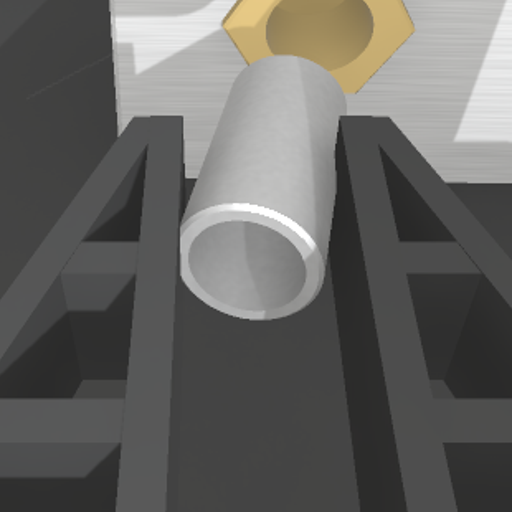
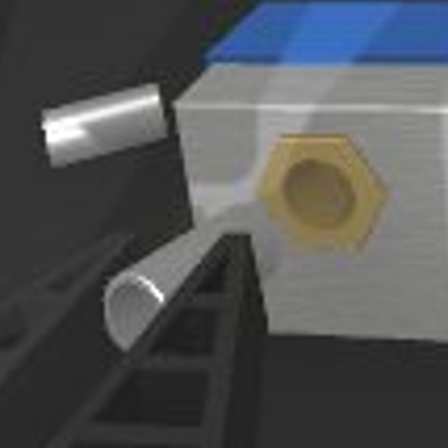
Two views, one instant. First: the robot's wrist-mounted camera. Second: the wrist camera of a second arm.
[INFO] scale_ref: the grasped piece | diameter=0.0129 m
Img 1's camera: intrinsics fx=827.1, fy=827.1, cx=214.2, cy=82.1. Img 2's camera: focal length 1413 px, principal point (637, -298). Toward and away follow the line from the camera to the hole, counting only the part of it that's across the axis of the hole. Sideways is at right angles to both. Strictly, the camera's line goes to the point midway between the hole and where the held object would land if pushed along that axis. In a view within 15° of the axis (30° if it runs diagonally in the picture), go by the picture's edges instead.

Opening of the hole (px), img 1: (319, 30)
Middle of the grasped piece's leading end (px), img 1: (287, 106)
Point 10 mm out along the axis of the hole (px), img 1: (327, 81)
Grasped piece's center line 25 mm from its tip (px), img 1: (247, 265)
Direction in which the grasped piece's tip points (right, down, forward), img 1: [0.21, -0.51, 0.84]
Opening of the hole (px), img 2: (319, 195)
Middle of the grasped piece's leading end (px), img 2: (248, 242)
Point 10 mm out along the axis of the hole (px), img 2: (294, 228)
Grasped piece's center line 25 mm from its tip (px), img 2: (135, 316)
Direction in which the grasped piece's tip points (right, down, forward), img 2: [0.41, -0.09, 0.91]
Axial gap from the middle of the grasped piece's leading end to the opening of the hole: 15.8 mm
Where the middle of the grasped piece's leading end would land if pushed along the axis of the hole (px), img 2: (290, 189)
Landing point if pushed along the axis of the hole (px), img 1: (278, 23)
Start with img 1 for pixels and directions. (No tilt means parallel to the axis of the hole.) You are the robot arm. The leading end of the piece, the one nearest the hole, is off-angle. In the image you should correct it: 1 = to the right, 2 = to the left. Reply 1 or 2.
2
